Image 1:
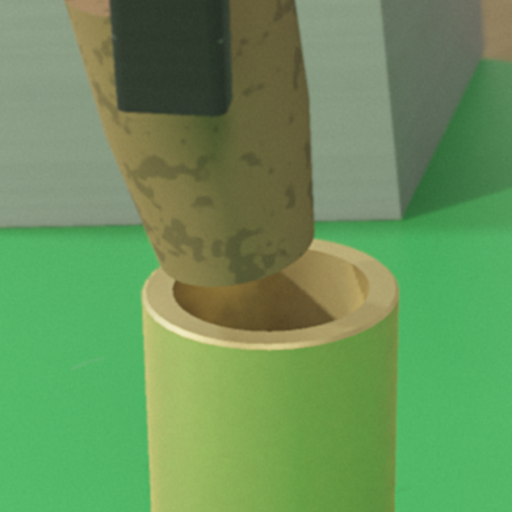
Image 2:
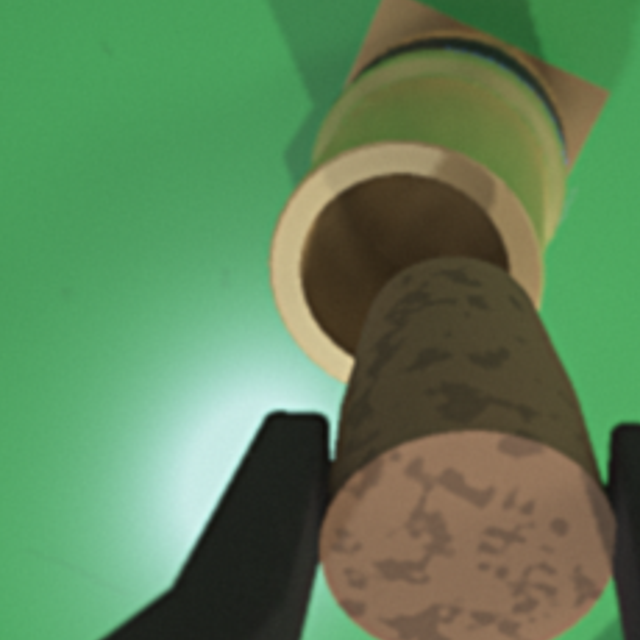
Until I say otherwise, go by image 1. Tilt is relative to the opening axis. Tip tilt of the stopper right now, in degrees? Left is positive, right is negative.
-10°
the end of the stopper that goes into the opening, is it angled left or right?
right
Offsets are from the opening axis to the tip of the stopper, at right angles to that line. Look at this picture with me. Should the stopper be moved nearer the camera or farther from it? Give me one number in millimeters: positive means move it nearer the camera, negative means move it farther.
-5.2 mm
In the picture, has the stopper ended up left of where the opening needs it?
Yes
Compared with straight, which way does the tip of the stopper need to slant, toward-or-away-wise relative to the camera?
Toward the camera
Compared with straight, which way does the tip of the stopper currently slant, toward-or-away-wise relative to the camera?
Away from the camera
